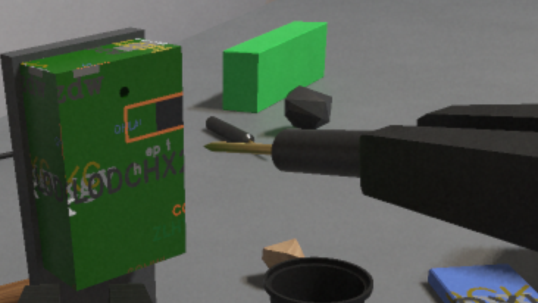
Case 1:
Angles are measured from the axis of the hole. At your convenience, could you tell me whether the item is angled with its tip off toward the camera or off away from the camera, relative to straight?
Away

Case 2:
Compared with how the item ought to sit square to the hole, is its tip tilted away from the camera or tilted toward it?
Away from the camera

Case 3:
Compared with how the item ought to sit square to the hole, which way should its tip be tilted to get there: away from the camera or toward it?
Toward it

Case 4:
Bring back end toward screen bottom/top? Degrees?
Toward screen bottom, 10°

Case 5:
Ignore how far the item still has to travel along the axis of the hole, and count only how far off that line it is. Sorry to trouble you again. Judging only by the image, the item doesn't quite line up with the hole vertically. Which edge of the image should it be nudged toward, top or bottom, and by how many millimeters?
Top, 6.4 mm

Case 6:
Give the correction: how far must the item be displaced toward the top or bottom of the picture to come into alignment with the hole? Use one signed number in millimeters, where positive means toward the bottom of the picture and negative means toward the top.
-6.4 mm

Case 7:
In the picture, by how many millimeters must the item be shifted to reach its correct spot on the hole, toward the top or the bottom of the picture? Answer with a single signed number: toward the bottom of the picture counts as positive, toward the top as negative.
-6.4 mm

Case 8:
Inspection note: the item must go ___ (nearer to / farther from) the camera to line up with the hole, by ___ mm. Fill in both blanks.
Nearer to, 5.5 mm
